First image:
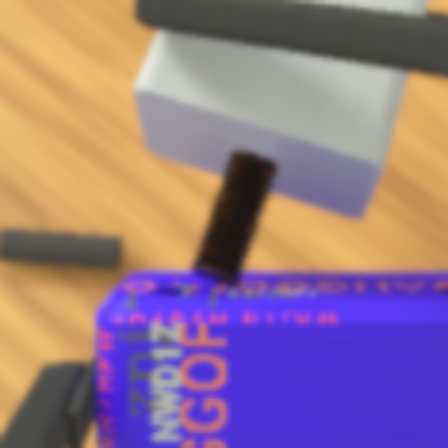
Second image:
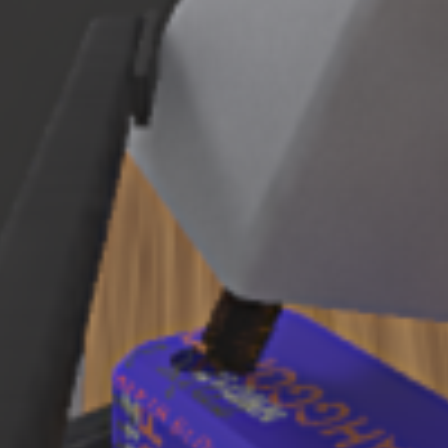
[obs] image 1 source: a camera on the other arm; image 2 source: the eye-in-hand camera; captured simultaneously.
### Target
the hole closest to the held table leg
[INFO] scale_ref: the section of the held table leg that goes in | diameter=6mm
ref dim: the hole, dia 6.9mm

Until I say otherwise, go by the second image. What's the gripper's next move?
Tilt the held table leg's back end 25° to the left and 8° further from the camera, pivoting on its leading end. Move the held table leg 1.9 mm to the left and 2.8 mm further from the camera. Then push it straight in.
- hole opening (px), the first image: (183, 290)
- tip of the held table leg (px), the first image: (214, 278)
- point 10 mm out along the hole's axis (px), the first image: (182, 198)
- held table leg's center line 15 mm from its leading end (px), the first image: (258, 151)
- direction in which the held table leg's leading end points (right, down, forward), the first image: [-0.31, 0.91, -0.28]
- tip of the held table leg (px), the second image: (226, 356)
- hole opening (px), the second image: (206, 359)
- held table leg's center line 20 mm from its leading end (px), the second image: (314, 164)
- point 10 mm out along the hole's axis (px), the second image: (203, 252)
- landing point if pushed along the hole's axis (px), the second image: (226, 370)
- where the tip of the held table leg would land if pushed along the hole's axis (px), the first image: (214, 289)
